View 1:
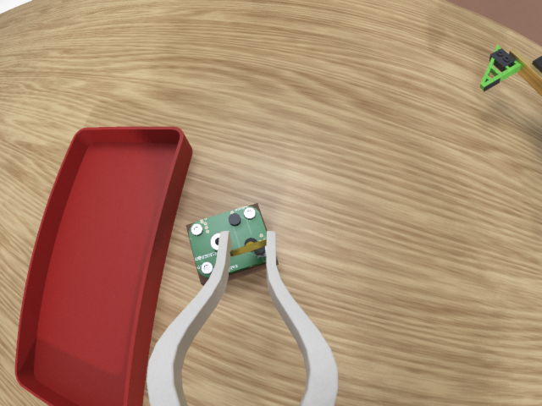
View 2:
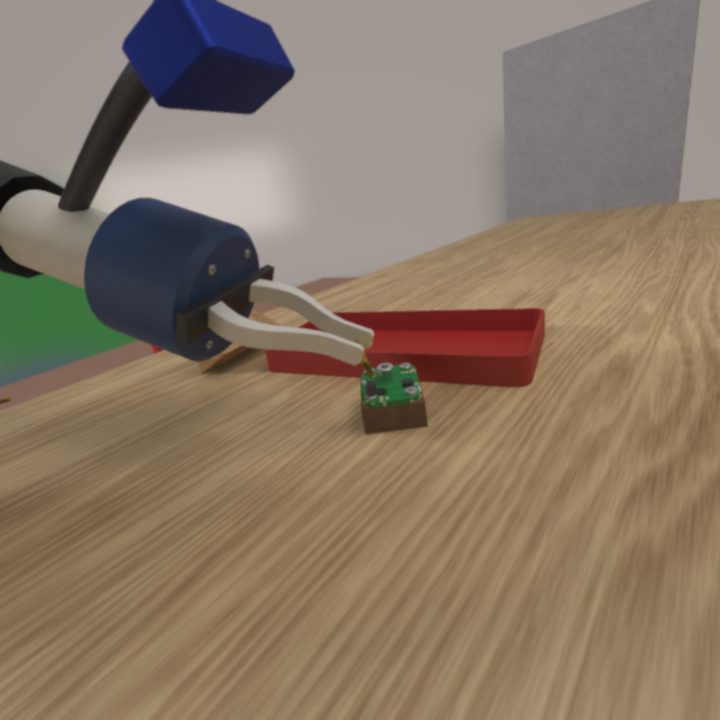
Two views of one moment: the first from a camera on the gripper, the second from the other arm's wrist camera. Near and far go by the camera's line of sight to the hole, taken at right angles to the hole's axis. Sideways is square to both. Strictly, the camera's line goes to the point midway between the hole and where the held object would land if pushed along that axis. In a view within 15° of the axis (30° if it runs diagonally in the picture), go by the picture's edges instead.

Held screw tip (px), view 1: (251, 245)
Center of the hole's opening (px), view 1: (219, 241)
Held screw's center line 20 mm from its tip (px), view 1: (247, 248)
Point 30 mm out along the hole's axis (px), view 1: (207, 222)
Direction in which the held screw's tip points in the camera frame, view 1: [0.01, 0.07, 1.00]
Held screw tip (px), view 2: (372, 376)
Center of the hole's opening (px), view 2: (384, 366)
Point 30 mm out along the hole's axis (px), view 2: (378, 318)
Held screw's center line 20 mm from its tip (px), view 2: (356, 345)
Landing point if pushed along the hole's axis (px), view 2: (373, 380)
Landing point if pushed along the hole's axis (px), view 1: (251, 246)
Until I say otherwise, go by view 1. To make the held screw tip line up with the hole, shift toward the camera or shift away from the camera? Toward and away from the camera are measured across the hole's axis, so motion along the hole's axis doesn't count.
Away
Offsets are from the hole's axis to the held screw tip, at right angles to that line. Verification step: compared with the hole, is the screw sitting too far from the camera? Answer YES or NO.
NO
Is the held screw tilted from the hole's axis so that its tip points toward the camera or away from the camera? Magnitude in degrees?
Away, 17°
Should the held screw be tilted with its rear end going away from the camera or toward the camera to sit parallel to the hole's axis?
Away
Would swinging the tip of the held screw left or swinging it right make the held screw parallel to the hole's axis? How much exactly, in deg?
Left, 8°
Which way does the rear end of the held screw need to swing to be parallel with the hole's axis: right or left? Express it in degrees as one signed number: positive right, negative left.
8
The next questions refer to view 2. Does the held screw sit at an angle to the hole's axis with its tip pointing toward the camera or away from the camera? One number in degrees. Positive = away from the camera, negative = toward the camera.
-7
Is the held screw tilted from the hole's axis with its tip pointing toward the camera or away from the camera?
Toward
